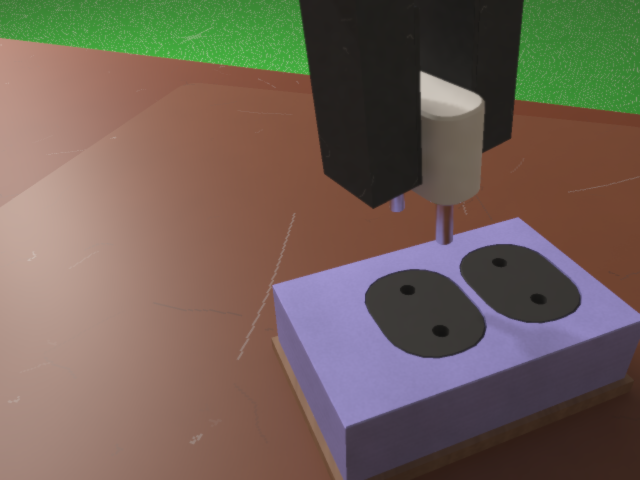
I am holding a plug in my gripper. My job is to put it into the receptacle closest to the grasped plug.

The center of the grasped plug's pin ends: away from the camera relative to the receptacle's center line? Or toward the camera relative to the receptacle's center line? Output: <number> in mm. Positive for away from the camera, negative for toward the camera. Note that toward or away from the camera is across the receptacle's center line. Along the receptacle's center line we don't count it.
+4.0
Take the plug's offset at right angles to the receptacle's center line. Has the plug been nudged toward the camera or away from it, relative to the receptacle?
Away from it
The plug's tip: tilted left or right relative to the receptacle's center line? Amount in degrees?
right, 4°
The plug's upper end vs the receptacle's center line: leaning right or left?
left
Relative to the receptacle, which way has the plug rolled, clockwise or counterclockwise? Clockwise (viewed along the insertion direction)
counterclockwise
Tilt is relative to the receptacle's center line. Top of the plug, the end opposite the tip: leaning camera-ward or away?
Camera-ward
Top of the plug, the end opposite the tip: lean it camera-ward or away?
Away
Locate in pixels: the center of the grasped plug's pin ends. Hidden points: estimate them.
[419, 224]
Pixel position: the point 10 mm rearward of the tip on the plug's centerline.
[418, 193]
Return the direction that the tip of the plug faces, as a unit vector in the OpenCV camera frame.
[0.13, 0.77, 0.62]
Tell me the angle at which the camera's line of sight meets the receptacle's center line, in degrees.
48°
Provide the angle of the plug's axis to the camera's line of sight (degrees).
52°
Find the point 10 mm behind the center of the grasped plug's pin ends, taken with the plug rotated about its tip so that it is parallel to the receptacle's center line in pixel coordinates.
[422, 192]
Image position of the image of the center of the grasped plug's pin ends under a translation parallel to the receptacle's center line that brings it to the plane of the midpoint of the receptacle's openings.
[414, 299]
